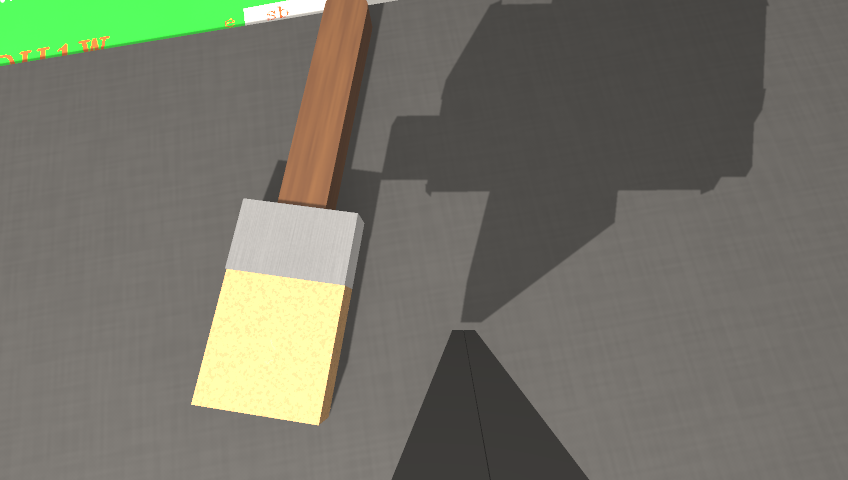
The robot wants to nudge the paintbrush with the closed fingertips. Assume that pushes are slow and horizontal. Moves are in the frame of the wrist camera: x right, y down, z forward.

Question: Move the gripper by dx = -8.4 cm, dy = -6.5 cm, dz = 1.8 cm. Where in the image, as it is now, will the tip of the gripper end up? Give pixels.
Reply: (242, 158)

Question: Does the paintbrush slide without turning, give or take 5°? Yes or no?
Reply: Yes
